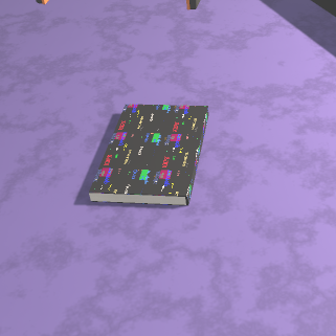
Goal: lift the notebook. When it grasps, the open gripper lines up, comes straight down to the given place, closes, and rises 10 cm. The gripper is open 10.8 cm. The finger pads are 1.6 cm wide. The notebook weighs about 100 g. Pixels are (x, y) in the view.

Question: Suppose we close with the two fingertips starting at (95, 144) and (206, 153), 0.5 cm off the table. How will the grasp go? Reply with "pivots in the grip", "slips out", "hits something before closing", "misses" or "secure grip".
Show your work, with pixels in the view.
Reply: Way in: clear.
The fingers overlap it by 0.7 cm from their tips.
Width at the pads: 8.5 cm
Once gripped, the pads press on it head-on.
Weight: about 100 g
Center of mass: (154, 150), 0.3 cm horizontally from the middle of where it's gripped
The pads can hold that.
Answer: secure grip
